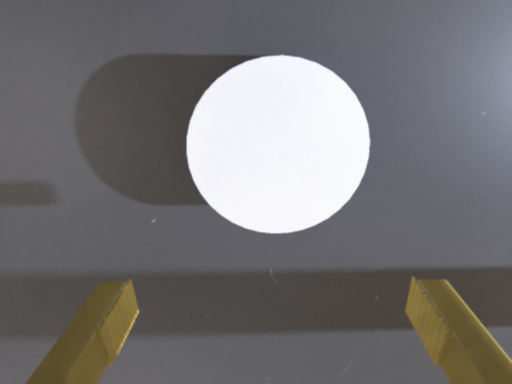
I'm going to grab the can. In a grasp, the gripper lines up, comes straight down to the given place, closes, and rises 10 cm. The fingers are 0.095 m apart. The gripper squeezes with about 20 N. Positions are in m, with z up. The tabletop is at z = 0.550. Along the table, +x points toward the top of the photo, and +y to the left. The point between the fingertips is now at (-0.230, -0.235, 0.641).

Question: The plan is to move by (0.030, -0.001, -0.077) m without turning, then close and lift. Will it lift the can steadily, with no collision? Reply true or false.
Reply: true

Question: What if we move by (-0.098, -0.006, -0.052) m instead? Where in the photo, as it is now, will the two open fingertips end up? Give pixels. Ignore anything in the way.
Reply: (199, 360) and (352, 361)

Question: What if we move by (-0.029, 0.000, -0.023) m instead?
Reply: (164, 311) and (374, 310)

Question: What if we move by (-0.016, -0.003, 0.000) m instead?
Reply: (151, 330) and (409, 330)

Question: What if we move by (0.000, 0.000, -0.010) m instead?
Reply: (145, 277) and (397, 275)

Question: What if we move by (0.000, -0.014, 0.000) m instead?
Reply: (174, 296) and (449, 295)

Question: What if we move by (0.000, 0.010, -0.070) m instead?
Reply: (164, 207) and (335, 205)
